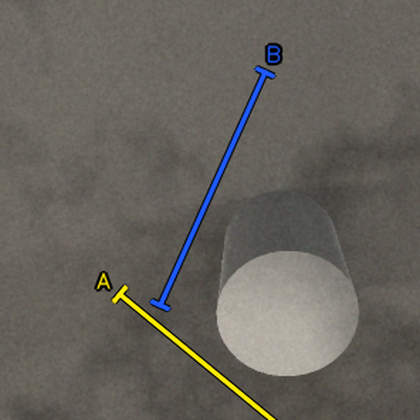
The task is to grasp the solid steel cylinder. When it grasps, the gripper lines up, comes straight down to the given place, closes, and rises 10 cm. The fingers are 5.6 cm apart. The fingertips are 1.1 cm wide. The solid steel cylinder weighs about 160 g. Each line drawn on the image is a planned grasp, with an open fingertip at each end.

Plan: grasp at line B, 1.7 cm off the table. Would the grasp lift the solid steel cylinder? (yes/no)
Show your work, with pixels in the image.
Open fingertips: [160, 305] and [265, 72]
Way in: clear.
Between the pads: nothing. They close 0.3 cm to the side of it.
Answer: no
